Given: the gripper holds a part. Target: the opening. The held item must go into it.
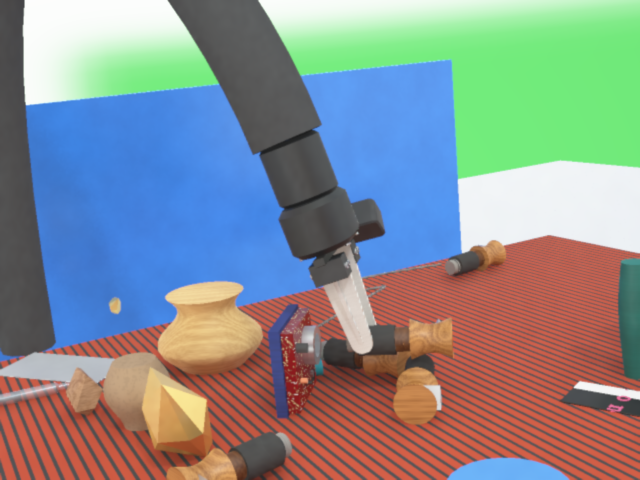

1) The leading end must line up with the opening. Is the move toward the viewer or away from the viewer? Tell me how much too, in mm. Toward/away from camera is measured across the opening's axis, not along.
Unclear from this view: somewhere between 14 mm toward and 3 mm away. A closer look or another angle would help.
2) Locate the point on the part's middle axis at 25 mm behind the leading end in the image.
[378, 340]
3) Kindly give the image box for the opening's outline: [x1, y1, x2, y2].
[314, 333, 319, 357]
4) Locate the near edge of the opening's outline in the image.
[314, 345]
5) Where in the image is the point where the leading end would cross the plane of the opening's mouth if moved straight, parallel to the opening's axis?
[318, 341]
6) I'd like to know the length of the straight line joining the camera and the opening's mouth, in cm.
66.4 cm
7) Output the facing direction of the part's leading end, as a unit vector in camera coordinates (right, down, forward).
[-0.98, 0.05, 0.19]
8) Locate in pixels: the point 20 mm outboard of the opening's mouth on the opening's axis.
[341, 344]
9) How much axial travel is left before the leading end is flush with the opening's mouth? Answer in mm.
24 mm
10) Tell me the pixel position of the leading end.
[347, 341]
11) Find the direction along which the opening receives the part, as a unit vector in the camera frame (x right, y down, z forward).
[-0.97, 0.04, 0.22]
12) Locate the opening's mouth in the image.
[317, 345]
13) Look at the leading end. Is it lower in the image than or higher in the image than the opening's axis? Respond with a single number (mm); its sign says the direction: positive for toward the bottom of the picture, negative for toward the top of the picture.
-3
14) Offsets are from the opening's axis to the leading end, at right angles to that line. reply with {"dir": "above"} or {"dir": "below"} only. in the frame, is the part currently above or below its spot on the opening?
{"dir": "above"}
